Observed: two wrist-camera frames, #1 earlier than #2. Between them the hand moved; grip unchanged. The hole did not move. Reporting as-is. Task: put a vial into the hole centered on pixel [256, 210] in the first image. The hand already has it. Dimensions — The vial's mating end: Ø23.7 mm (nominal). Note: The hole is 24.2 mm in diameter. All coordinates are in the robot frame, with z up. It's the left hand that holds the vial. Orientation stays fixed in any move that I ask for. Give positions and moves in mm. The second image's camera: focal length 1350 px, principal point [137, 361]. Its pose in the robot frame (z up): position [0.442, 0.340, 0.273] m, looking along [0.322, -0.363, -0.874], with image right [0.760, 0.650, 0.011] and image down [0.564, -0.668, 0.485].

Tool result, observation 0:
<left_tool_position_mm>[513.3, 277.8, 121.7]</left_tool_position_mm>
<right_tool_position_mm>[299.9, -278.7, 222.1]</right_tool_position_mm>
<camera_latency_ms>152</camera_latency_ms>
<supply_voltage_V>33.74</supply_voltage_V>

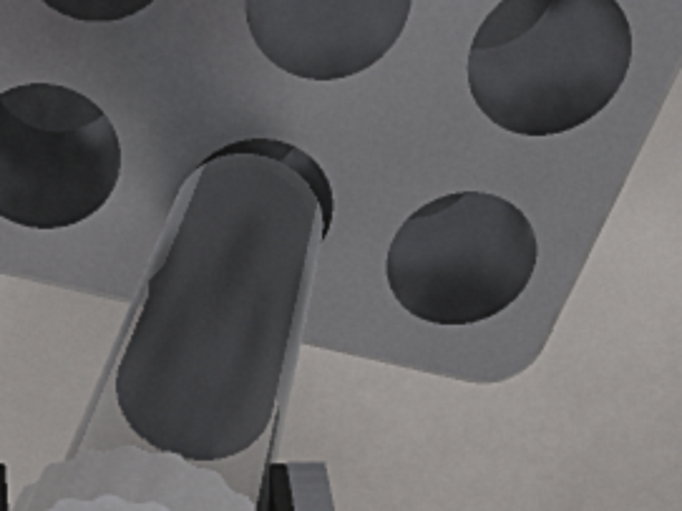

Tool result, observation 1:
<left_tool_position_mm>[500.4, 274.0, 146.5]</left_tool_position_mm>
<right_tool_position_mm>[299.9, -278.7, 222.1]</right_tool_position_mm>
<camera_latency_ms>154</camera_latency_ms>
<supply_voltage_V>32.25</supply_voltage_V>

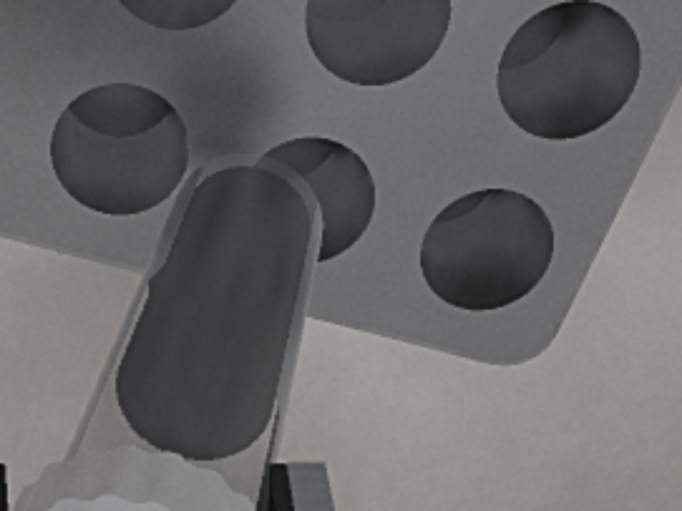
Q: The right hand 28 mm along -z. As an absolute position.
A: [299.9, -278.7, 194.1]
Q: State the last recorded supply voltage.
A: 32.25 V
